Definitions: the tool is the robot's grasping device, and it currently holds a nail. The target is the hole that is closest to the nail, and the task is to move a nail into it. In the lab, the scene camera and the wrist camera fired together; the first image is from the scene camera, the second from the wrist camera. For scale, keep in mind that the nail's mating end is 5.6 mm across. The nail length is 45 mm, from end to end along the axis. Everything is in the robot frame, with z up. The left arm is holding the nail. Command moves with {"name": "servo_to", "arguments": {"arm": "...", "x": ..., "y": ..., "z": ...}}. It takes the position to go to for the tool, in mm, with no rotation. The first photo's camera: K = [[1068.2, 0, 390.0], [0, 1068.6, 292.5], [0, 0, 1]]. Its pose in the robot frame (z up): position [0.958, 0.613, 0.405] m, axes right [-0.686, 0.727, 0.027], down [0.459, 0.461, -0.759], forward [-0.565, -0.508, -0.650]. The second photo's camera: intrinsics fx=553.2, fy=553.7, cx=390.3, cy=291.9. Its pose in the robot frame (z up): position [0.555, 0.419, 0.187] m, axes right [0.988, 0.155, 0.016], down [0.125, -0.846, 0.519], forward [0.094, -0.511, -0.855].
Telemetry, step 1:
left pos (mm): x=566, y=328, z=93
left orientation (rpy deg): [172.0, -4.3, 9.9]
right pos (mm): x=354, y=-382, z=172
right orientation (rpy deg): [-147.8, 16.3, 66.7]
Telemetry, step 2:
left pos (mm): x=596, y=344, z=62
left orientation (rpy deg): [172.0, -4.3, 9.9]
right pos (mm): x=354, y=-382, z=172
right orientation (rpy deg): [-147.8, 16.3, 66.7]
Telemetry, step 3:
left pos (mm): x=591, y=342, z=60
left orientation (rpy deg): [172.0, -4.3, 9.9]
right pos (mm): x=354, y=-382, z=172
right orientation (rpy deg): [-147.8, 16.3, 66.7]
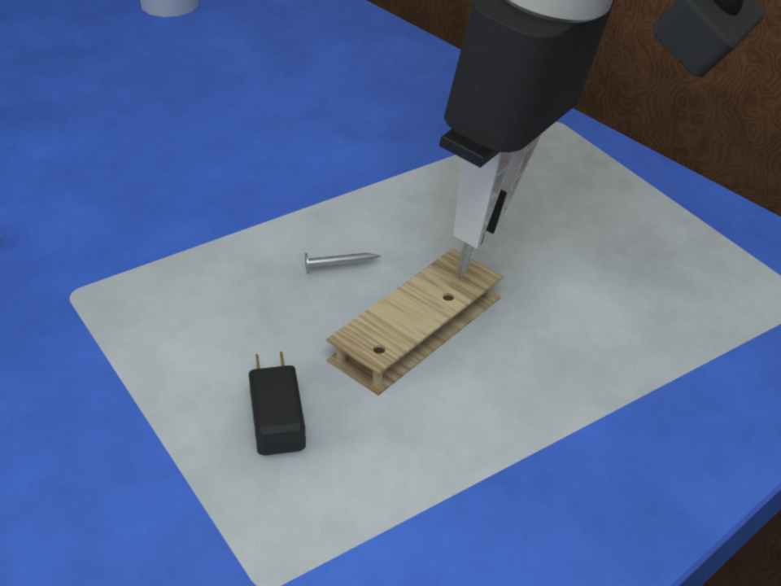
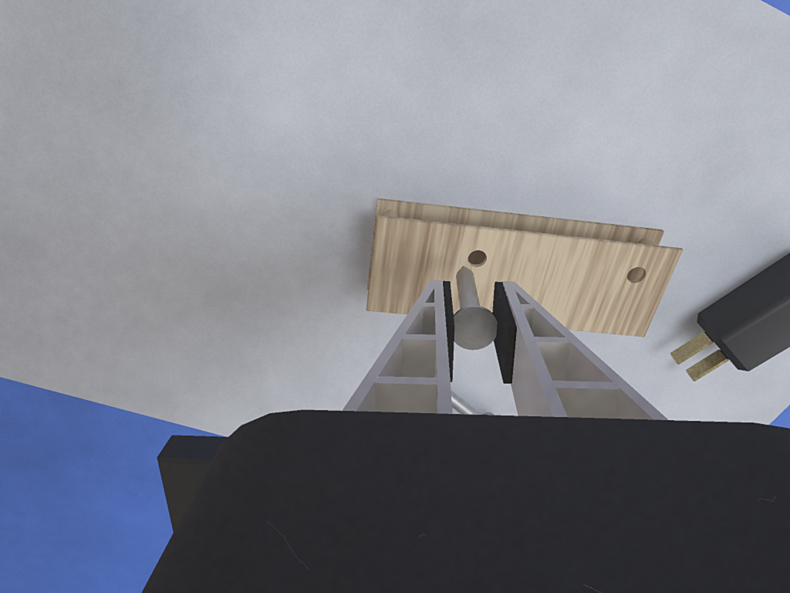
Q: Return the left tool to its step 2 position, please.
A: {"name": "servo_to", "arguments": {"arm": "left", "x": 596, "y": 344, "z": 62}}
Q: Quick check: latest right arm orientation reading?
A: [-147.8, 16.3, 66.7]
